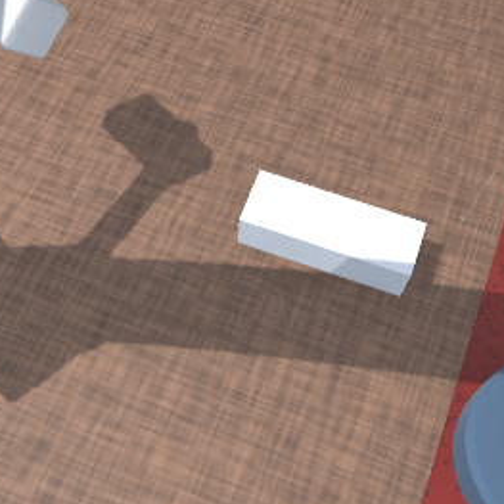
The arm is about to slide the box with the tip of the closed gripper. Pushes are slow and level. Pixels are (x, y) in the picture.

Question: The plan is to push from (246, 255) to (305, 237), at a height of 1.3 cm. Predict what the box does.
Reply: It slides, and turns clockwise by about 20° (seen from above).
